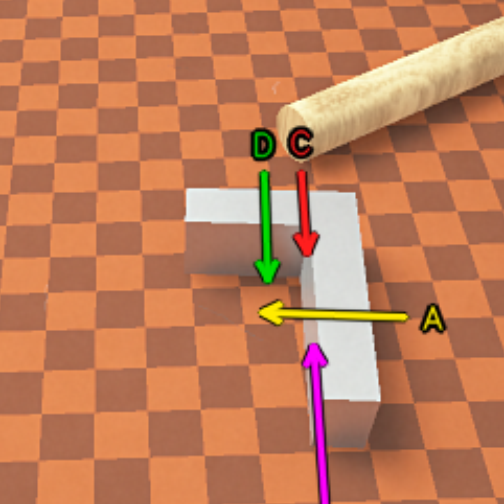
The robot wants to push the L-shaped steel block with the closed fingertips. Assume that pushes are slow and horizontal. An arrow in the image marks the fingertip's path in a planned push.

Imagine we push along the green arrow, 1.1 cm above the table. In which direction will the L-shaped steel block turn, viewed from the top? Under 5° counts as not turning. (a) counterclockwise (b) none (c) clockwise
a

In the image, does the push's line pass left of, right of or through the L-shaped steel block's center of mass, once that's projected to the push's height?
Left of it

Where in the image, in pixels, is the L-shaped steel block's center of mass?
(303, 285)

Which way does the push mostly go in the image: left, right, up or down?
down

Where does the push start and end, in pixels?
From (264, 173) to (267, 279)
